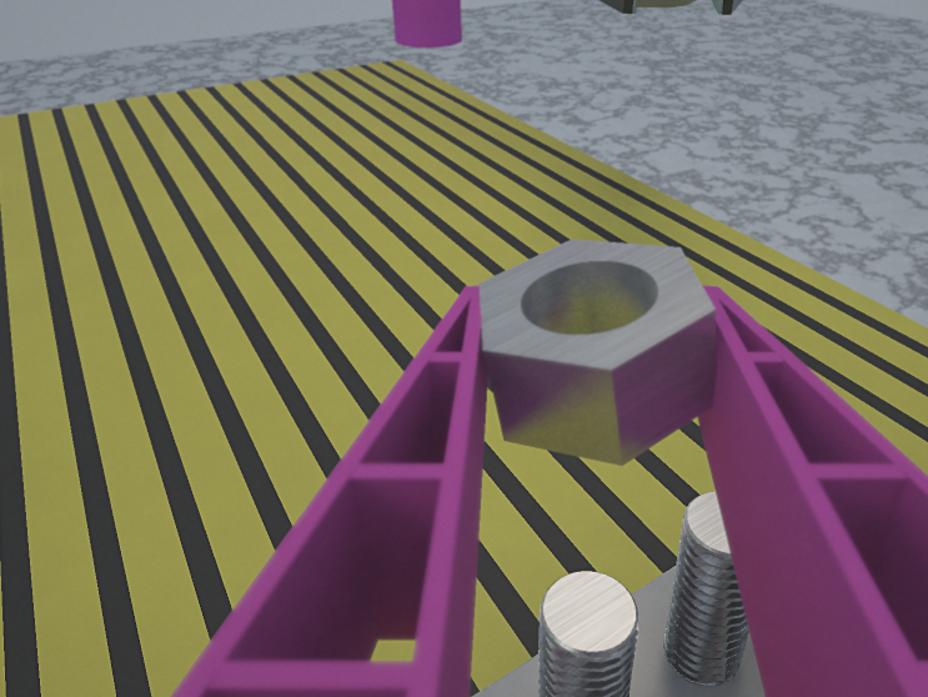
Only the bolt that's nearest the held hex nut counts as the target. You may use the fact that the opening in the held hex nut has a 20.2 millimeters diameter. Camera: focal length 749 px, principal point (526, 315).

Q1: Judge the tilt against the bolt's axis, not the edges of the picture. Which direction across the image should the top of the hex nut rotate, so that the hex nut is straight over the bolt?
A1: Right
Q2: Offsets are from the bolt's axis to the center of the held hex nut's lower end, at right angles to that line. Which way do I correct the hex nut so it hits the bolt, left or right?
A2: right
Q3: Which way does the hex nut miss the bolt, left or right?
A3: left
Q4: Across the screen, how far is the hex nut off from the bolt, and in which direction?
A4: 0.8 mm to the left
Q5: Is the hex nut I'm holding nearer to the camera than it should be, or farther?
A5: It's farther than it should be.
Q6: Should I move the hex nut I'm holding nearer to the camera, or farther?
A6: I should move it nearer.
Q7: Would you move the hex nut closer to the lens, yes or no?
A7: Yes
